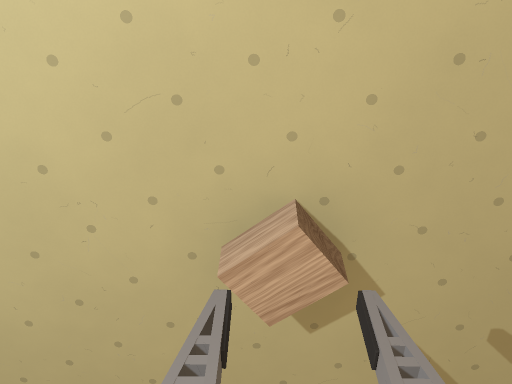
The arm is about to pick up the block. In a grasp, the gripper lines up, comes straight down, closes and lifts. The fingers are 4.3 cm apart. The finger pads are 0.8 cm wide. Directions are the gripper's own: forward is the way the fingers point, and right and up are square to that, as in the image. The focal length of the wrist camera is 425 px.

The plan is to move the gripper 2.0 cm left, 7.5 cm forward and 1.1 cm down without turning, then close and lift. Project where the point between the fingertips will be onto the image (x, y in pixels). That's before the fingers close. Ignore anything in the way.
(245, 211)

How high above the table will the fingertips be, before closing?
0.7 cm

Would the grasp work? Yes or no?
No

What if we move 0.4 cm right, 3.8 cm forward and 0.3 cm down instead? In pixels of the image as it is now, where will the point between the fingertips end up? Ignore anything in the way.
(297, 241)

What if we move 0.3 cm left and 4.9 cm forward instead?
(280, 221)

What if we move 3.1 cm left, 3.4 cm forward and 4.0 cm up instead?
(206, 151)

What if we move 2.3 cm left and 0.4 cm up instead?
(226, 289)

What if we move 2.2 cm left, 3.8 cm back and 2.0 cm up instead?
(216, 344)

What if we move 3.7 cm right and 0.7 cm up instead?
(405, 282)

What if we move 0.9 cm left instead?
(267, 298)
